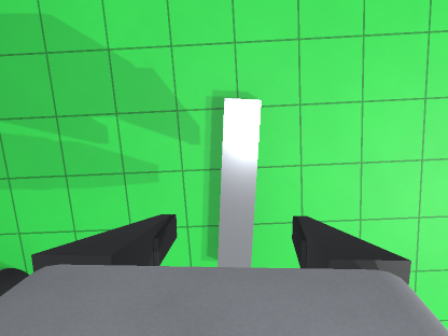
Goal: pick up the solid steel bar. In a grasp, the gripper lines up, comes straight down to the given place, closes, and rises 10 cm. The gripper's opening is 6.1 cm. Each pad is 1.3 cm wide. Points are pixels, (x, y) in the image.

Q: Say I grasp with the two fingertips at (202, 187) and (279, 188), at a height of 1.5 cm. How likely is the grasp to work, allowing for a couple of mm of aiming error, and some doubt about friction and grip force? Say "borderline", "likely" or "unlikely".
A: borderline
